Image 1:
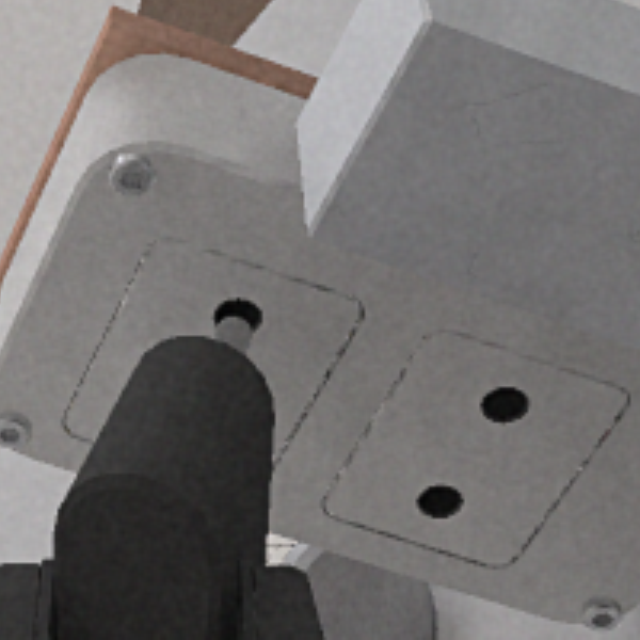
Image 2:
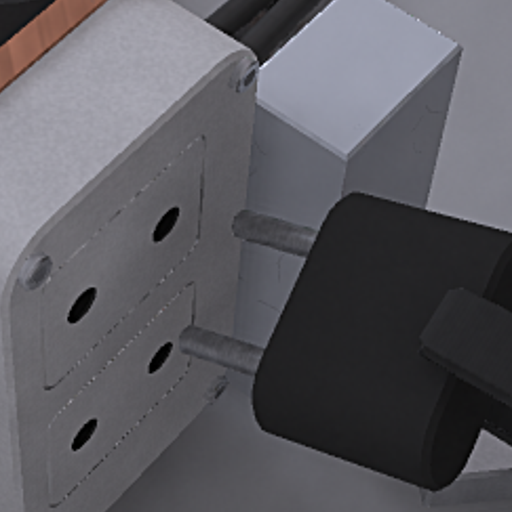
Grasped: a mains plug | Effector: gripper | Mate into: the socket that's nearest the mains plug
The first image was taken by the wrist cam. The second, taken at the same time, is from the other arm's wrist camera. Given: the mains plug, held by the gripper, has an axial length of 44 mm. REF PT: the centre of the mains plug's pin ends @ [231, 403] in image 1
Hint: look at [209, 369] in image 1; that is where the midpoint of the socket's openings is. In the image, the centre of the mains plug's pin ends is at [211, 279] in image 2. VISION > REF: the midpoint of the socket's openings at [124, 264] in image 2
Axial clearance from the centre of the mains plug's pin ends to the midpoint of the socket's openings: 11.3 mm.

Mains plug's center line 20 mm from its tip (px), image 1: [192, 501]
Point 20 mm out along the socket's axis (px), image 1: [211, 494]
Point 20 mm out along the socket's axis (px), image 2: [232, 339]
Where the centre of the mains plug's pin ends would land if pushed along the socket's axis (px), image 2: [151, 239]
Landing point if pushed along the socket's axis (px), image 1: [229, 336]

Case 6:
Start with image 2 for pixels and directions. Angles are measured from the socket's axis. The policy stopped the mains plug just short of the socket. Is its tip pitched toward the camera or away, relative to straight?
Its tip is pitched away from the camera.

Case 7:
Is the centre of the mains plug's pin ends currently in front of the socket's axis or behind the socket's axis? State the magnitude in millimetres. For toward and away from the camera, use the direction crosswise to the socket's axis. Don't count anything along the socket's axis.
3 mm behind

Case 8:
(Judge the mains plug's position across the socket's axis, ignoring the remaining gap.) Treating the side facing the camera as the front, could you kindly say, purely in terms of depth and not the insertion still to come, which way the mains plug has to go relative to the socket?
Toward the front

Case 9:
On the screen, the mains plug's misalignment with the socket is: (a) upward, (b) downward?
(a) upward

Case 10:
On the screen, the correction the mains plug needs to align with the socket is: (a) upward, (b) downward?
(b) downward

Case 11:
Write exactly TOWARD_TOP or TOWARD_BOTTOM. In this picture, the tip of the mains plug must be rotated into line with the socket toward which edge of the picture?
TOWARD_TOP

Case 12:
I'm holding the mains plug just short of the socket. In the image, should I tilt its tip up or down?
Up

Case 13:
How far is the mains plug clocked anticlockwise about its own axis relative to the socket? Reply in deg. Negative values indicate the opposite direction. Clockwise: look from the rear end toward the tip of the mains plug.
21

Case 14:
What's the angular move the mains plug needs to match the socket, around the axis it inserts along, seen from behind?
21 degrees clockwise

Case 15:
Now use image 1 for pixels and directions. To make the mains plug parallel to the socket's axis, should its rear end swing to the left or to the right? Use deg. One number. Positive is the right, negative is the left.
14

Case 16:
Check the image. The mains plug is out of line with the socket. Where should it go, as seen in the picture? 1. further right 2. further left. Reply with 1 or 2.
2
